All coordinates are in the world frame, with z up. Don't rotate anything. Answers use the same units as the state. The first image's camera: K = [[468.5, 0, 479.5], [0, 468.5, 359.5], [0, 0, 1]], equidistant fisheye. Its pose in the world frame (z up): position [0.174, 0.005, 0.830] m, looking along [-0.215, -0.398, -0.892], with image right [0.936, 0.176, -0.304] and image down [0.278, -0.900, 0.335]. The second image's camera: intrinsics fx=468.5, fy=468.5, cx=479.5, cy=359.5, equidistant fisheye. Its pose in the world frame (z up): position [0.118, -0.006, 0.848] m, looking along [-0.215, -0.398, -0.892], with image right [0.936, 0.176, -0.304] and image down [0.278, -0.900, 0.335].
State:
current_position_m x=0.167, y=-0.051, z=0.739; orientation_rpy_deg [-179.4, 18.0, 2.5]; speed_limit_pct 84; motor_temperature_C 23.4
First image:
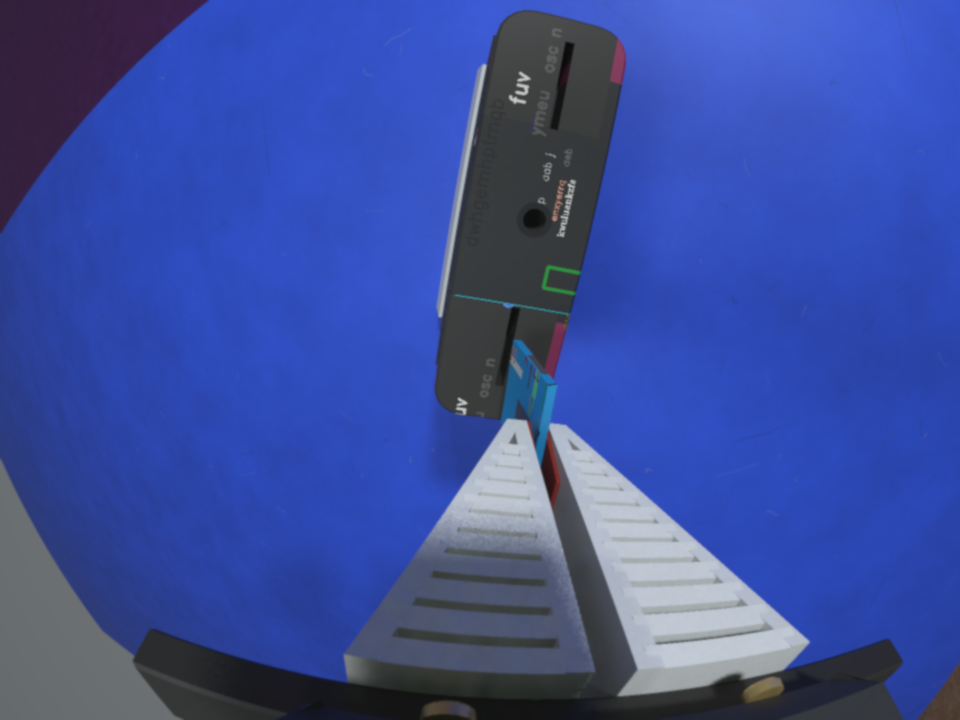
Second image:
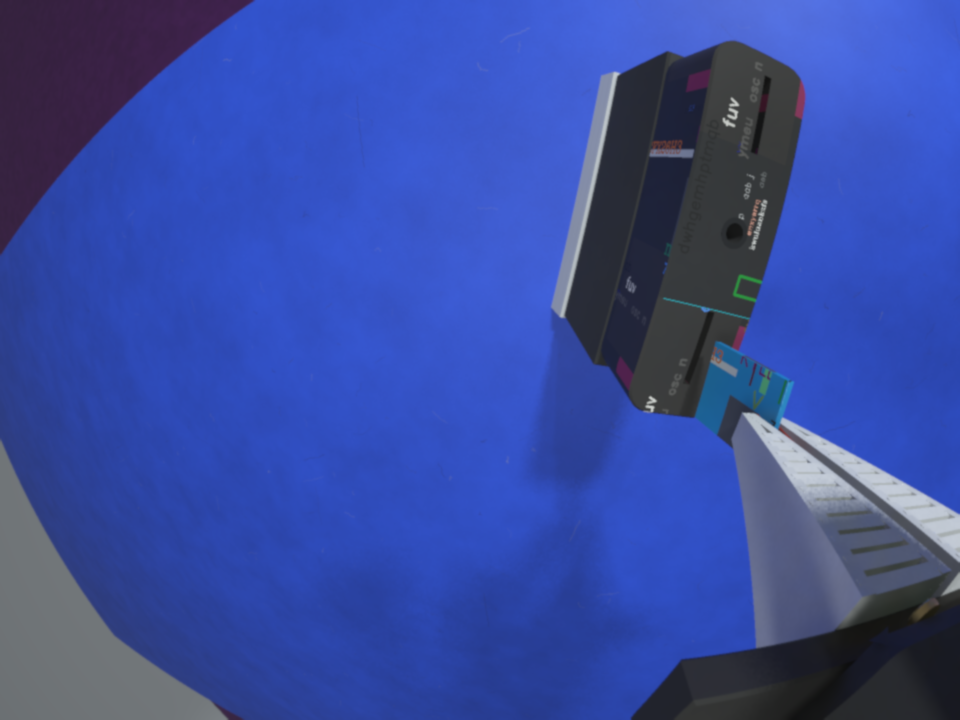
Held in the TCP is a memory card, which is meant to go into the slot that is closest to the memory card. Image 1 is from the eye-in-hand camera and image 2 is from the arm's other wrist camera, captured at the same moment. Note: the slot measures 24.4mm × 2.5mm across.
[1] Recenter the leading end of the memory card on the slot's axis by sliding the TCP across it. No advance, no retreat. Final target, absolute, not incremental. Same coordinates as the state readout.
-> x=0.166, y=-0.045, z=0.740
